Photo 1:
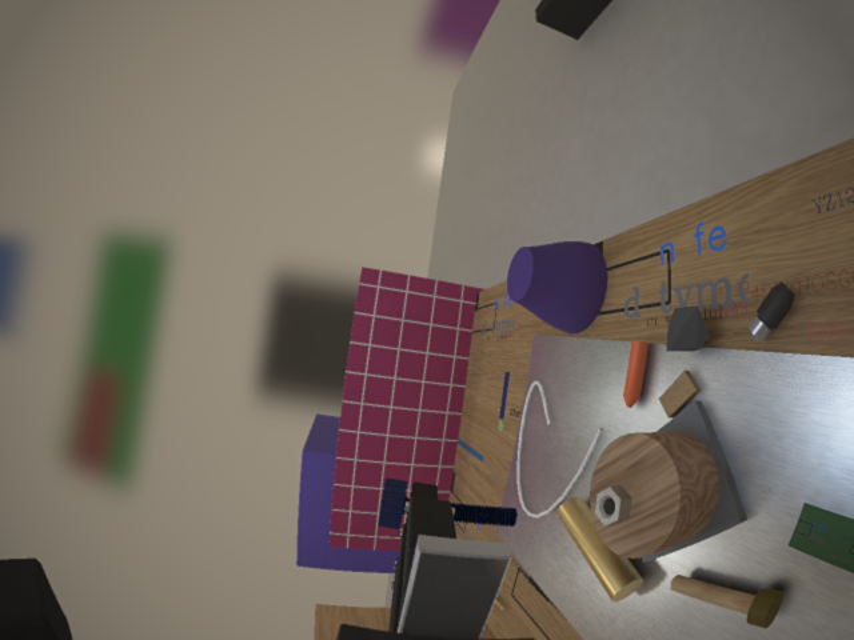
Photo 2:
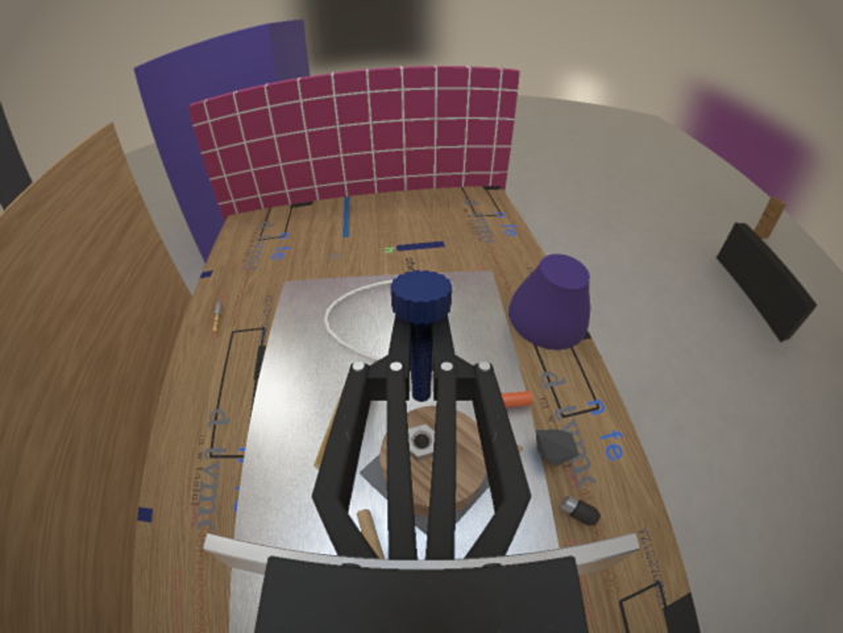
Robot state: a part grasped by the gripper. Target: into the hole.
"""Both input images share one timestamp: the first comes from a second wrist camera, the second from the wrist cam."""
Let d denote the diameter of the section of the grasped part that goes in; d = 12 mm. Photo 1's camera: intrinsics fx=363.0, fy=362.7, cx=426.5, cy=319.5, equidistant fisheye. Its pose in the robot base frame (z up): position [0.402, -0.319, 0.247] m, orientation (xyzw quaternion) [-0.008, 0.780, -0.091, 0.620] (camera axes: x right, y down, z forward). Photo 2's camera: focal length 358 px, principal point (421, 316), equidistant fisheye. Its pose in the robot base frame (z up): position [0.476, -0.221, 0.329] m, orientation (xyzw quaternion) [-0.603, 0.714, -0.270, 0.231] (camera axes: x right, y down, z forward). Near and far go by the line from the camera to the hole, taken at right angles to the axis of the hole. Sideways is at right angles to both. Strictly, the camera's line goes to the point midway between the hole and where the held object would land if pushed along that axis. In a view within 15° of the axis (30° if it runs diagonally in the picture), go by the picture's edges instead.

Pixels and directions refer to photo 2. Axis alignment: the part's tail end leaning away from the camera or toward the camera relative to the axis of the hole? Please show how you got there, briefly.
If it were straight, the part would be seen about 29° from end-on
It's seen about 41° from end-on
Its tail end leans 41 - 29 = 12° away from the camera, so its tip points toward the camera
Final answer: Away
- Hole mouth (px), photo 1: (607, 506)
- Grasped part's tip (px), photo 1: (514, 517)
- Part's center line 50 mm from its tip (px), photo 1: (428, 509)
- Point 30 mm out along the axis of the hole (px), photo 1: (572, 511)
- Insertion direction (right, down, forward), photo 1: [0.96, 0.15, 0.22]
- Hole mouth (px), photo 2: (421, 440)
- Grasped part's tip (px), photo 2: (421, 395)
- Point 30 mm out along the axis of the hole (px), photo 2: (421, 424)
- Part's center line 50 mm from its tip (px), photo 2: (421, 329)
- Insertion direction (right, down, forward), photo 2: [0.00, 0.66, 0.75]
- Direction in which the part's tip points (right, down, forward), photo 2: [0.00, 0.81, 0.59]
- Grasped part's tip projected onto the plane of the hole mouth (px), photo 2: (421, 440)
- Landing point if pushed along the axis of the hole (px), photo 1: (607, 506)
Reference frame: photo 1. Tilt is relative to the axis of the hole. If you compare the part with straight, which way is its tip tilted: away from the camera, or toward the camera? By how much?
Toward the camera, 10 degrees
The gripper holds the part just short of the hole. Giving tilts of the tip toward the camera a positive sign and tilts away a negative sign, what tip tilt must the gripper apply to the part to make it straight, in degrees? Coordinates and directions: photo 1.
-10°
